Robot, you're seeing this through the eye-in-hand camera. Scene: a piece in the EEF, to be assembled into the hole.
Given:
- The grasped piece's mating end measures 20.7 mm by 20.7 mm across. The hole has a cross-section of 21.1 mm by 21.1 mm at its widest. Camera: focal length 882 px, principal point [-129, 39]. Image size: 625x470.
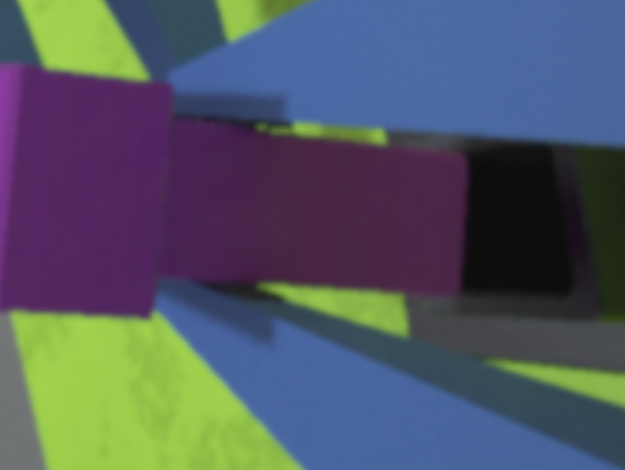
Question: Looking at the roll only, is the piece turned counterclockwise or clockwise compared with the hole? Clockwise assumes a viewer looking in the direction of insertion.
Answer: clockwise

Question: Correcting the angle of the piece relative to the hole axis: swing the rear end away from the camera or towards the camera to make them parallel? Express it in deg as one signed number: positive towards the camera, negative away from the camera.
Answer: 0

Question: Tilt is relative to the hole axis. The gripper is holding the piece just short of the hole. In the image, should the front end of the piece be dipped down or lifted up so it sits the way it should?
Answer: up

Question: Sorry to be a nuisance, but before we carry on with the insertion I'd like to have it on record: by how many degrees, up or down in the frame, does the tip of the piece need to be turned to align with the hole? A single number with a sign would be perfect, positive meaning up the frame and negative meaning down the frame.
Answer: +2°

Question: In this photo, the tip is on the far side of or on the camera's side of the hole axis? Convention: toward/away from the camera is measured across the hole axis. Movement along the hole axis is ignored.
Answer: far side

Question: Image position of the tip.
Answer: [402, 215]

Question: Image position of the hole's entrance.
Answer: [489, 219]

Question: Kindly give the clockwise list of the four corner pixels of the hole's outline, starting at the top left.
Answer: [420, 156], [546, 139], [572, 295], [437, 290]

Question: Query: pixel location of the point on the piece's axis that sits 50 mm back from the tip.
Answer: [105, 186]

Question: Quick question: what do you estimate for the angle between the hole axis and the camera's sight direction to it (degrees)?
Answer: 41 degrees

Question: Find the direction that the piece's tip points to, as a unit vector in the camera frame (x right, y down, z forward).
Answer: [0.96, 0.13, 0.23]

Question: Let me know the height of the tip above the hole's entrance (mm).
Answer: 10.3 mm

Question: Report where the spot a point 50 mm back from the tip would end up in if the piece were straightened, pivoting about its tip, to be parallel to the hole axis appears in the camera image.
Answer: [105, 197]

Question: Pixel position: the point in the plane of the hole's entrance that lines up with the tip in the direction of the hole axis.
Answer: [457, 218]
